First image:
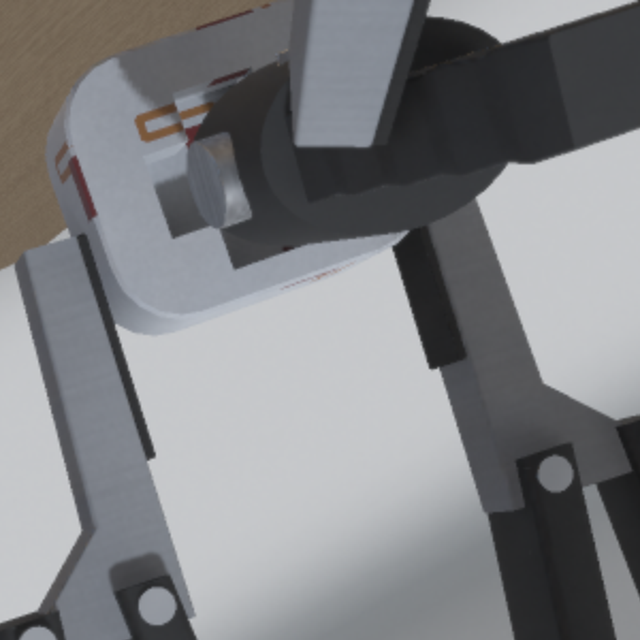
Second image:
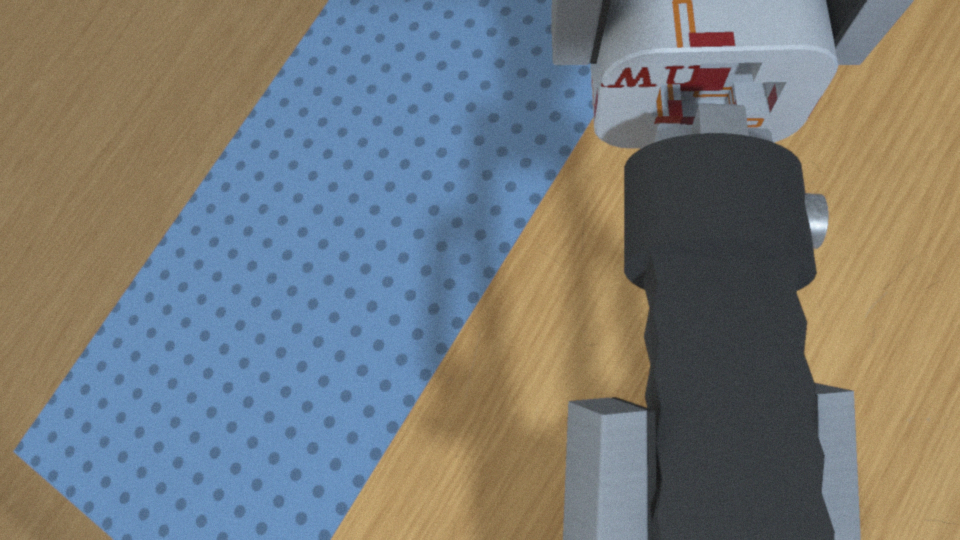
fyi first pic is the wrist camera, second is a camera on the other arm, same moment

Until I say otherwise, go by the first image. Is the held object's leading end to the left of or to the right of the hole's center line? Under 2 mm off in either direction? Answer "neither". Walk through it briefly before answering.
Leading end at (287, 154), hole at (242, 168)
Gap along the axis ≈ 8.9 mm
Pushed straight in, it lands at (265, 172)
Its miss has a component of 23.2 px to the right
Scale that way ≈ 8.23 px/mm
Offset = 23.2 / 8.23 = 2.8 mm
Final answer: right
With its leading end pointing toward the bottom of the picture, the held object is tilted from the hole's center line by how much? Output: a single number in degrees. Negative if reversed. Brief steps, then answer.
Leading end at (287, 154)
50 mm back along its center line: (522, 94)
If it were straight, that would be at (453, 18)
The difference has a component of 70.3 px toward the bottom of the picture
At about 11.85 px/mm, that's 70.3 / 11.85 = 5.9 mm
Its rear end leans asin(5.9 / 50) = 7° that way, so its leading end points toward the top of the picture
Final answer: -7
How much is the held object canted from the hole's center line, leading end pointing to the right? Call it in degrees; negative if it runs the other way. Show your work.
Leading end at (287, 154)
50 mm back along its center line: (522, 94)
If it were straight, that would be at (453, 18)
The difference has a component of 72.4 px to the right
At about 11.22 px/mm, that's 72.4 / 11.22 = 6.5 mm
Its rear end leans asin(6.5 / 50) = 7° that way, so its leading end points to the left
Final answer: -7
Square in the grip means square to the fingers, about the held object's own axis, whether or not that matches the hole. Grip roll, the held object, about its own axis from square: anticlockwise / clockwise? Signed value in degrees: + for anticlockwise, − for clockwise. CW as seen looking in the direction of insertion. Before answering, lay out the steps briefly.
Across its leading end, its midline runs from (265, 74) to (308, 232)
Square in the fingers, that would run from (289, 71) to (285, 236)
So it's rolled about 19° anticlockwise
Final answer: +19
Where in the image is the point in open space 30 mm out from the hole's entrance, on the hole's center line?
(318, 102)
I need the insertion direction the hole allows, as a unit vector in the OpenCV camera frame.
[-0.15, -0.02, 0.99]
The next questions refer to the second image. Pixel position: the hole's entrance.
(716, 99)
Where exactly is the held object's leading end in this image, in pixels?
(709, 139)
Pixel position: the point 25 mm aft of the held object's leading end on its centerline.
(717, 261)
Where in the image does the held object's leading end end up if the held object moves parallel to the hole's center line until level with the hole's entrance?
(704, 96)
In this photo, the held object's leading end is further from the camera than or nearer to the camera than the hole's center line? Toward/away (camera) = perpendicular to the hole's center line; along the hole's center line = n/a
nearer
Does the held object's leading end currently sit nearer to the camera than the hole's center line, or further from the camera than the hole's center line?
nearer
